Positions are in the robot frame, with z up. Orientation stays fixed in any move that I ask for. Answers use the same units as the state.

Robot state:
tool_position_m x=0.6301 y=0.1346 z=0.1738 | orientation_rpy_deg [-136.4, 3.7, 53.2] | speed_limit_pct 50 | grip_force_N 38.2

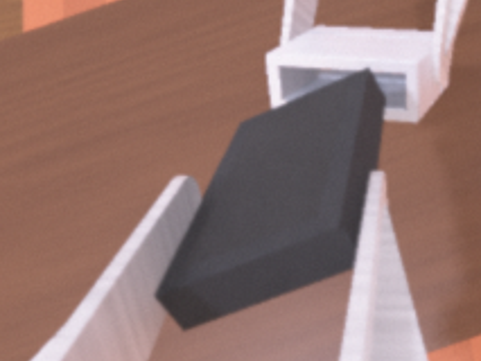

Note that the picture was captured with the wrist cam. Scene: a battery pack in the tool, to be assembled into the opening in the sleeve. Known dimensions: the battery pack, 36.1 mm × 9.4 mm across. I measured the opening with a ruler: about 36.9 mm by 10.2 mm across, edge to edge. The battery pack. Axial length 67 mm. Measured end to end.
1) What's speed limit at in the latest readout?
50%
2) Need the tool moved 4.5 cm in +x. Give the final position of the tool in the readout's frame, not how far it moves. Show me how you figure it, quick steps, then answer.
Now at x=0.6301 y=0.1346 z=0.1738
Move by x=0.0450 y=0.0000 z=0.0000
x: 0.6301 + 0.0450 = 0.6751
y: 0.1346 + 0.0000 = 0.1346
z: 0.1738 + 0.0000 = 0.1738
=> x=0.6751 y=0.1346 z=0.1738
